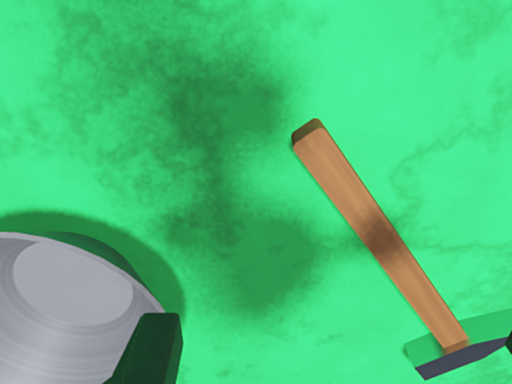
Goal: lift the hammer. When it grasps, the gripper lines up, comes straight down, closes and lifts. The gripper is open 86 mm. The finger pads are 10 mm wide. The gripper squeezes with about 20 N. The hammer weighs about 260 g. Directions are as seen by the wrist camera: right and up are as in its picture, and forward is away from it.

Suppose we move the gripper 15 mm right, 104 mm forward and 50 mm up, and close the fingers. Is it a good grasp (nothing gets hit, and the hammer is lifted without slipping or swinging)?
No.
